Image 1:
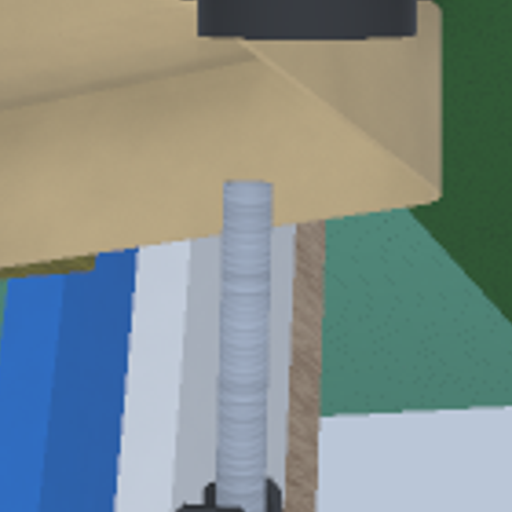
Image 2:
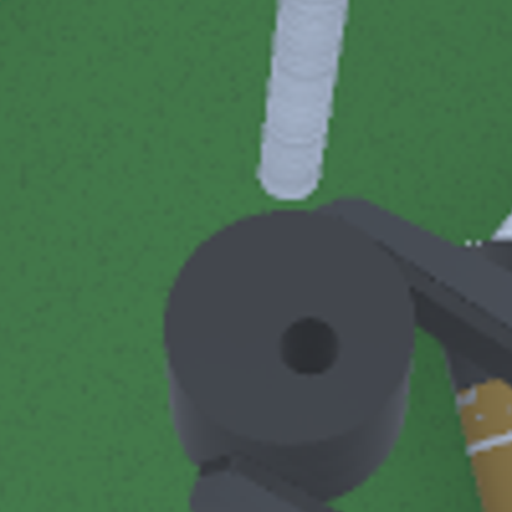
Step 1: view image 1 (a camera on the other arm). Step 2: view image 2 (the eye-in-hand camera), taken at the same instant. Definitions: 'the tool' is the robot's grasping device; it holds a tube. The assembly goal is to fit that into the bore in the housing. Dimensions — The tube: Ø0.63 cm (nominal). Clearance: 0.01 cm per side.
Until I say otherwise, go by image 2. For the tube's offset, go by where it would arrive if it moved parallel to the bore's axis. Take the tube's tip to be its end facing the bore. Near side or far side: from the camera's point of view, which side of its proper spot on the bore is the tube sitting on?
Far side

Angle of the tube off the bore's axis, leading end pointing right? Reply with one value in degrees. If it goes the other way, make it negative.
-3.3

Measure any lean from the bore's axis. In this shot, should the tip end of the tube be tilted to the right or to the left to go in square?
It should be tilted to the right.
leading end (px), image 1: (247, 183)
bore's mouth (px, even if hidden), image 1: (321, 35)
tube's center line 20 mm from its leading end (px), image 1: (244, 343)
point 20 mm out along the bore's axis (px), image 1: (321, 198)
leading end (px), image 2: (289, 173)
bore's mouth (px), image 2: (309, 346)
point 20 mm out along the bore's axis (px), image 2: (312, 265)
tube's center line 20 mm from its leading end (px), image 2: (302, 76)
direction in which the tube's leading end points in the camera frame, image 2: [-0.10, 0.58, 0.81]
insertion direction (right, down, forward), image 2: [-0.04, 0.58, 0.81]
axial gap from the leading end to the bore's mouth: 1.90 cm
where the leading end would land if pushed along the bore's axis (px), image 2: (287, 254)
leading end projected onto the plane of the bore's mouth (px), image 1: (248, 33)

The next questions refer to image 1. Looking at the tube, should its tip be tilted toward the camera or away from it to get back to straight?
toward

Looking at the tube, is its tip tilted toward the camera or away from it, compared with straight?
away
